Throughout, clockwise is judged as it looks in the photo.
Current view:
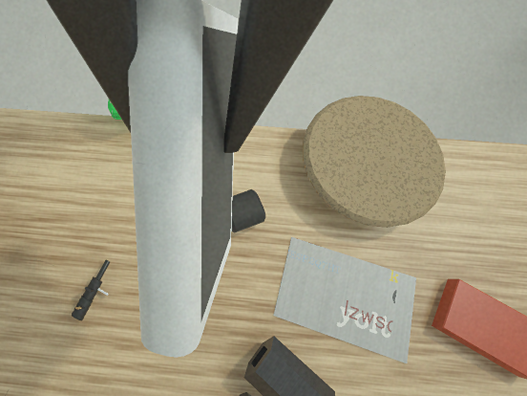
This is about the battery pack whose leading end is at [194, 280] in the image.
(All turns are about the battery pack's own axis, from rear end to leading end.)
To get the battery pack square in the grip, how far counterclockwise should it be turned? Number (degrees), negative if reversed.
16

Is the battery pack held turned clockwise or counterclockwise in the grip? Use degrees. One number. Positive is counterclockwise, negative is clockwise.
-16
